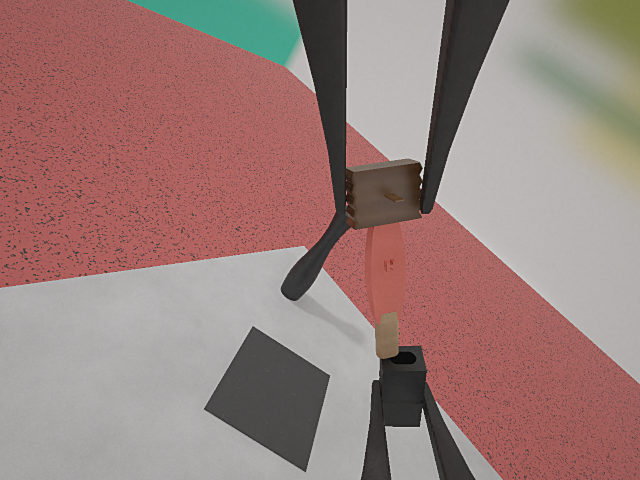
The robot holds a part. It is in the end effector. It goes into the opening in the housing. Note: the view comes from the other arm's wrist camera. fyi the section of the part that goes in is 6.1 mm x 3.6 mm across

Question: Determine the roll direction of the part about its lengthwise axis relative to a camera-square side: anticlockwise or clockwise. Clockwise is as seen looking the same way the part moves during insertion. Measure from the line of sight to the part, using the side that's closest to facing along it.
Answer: anticlockwise
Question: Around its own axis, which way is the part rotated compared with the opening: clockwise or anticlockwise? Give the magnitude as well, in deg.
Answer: anticlockwise, 19 degrees
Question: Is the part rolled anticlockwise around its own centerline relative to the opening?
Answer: yes
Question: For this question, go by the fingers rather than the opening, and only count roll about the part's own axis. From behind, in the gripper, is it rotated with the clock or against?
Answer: against
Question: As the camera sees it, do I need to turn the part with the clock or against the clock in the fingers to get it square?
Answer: with
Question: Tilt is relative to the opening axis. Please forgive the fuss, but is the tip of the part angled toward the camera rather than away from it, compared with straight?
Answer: Yes
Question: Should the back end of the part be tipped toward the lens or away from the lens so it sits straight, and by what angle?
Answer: Toward the lens, 8°
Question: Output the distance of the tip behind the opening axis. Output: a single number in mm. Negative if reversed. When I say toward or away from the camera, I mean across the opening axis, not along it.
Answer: 0.5
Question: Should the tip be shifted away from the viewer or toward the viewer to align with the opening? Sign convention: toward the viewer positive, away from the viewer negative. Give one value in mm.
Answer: 0.5
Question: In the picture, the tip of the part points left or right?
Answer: right
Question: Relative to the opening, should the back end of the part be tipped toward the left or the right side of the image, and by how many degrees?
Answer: Toward the right side, 4 degrees
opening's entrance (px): [402, 357]
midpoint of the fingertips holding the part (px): [382, 210]
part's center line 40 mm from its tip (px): [383, 206]
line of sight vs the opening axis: 43 degrees
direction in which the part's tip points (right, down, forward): [0.09, 0.92, 0.37]
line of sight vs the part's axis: 51 degrees
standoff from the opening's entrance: 0.4 mm
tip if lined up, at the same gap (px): [402, 356]
